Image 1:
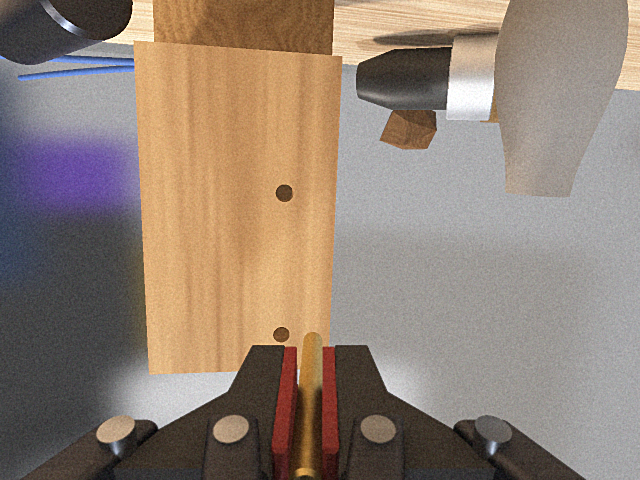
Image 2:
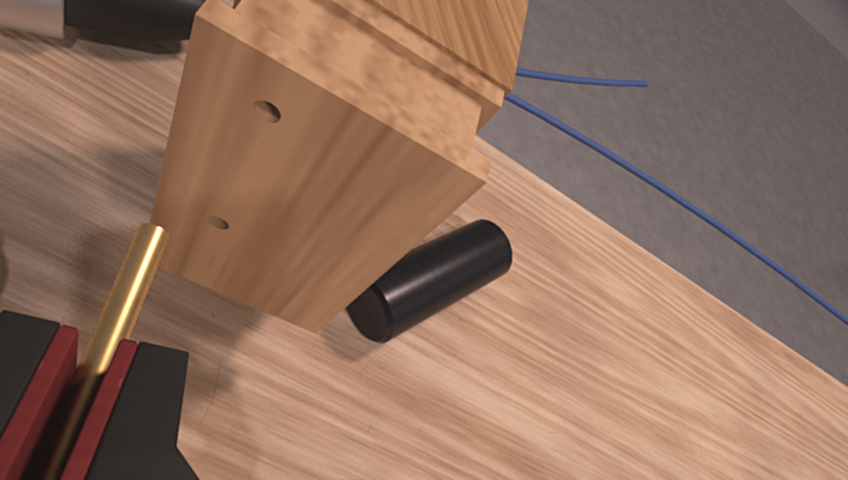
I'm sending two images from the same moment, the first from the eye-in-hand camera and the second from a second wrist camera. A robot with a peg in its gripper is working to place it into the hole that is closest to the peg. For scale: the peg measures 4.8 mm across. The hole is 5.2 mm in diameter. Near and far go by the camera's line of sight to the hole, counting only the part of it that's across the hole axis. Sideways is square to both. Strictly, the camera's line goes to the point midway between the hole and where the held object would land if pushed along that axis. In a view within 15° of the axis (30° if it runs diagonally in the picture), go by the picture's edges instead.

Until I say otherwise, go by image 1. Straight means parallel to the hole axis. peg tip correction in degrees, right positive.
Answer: -7
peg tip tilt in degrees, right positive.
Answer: 7
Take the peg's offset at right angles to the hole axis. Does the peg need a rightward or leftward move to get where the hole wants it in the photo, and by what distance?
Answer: Leftward, 8.3 mm
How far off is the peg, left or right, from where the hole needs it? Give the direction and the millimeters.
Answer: 8.3 mm right
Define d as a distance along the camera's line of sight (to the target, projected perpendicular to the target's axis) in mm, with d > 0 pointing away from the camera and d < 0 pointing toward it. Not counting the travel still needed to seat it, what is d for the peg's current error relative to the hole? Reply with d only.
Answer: -8.5
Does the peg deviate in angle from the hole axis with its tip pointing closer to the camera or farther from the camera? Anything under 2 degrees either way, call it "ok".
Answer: Farther
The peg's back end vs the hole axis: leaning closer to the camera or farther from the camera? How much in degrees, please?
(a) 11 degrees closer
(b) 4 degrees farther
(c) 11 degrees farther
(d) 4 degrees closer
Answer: d
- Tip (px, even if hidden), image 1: (312, 340)
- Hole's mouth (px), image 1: (281, 334)
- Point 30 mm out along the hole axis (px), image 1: (286, 388)
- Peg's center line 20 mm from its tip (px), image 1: (310, 379)
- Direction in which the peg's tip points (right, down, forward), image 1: [0.00, -0.16, 0.99]
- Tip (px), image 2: (155, 228)
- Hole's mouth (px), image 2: (266, 111)
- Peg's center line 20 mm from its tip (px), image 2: (106, 347)
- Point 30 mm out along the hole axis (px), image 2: (190, 245)
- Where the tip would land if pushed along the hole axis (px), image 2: (220, 126)
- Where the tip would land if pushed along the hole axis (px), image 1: (303, 304)
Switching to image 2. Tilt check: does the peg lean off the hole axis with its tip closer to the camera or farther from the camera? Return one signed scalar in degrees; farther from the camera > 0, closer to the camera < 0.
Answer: -2
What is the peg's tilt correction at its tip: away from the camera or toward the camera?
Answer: The tip needs 2° away from the camera.
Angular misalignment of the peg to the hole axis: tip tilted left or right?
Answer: Left
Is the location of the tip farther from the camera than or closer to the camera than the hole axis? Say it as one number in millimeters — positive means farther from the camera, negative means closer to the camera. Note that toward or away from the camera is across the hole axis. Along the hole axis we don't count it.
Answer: 10.5
